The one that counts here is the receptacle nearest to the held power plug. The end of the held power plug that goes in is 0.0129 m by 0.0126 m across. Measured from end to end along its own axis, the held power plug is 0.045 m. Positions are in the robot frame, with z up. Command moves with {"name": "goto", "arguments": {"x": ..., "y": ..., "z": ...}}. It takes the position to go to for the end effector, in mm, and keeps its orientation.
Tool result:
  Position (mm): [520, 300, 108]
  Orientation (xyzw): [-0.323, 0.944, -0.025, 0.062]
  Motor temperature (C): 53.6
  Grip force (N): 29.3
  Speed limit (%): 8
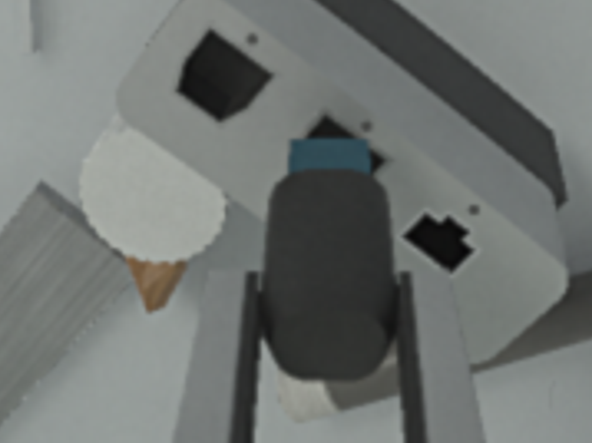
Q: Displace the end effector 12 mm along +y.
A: {"name": "goto", "arguments": {"x": 520, "y": 312, "z": 108}}
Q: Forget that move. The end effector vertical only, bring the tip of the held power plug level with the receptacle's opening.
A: {"name": "goto", "arguments": {"x": 520, "y": 300, "z": 101}}
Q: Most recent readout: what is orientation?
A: [-0.323, 0.944, -0.025, 0.062]
